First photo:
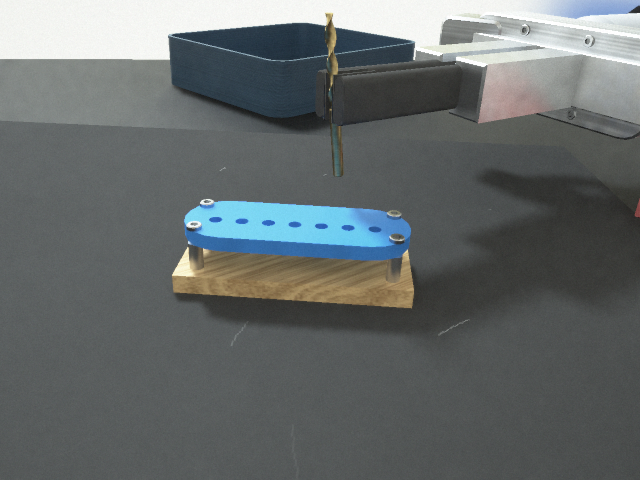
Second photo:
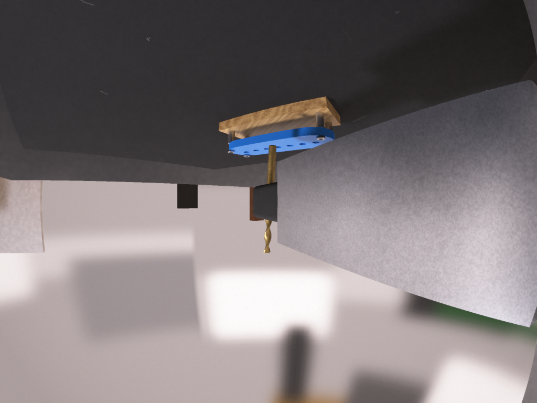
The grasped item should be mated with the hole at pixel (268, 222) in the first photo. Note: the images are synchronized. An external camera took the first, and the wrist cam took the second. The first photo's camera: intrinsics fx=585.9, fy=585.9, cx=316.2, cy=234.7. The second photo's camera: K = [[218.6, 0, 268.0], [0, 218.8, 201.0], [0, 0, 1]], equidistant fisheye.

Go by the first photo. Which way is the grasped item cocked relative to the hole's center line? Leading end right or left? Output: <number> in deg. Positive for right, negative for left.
6
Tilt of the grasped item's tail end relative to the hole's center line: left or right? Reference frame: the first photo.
left
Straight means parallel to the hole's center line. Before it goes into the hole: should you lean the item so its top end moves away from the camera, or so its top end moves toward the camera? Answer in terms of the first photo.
away
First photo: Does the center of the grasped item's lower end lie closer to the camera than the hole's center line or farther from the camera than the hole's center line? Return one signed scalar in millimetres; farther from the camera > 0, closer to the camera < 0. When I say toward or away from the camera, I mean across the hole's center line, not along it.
29.0
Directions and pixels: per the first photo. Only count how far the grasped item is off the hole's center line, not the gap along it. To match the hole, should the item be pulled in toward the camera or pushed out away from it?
Pulled in
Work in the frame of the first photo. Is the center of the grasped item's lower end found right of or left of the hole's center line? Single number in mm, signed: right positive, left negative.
25.3
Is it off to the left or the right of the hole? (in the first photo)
right
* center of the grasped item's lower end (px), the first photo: (338, 175)
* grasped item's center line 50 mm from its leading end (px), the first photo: (330, 43)
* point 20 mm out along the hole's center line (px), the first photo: (268, 169)
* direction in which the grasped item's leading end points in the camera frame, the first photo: [0.07, 0.86, 0.50]
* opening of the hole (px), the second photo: (266, 148)
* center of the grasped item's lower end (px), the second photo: (272, 145)
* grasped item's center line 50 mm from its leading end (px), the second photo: (267, 235)
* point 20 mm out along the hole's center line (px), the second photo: (266, 176)
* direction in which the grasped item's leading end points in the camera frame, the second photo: [0.05, -0.99, -0.11]
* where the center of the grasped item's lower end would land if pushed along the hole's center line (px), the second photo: (272, 132)
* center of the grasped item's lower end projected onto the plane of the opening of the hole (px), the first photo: (337, 192)
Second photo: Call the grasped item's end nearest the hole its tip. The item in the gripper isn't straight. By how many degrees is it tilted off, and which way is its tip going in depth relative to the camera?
6°, tip toward the camera
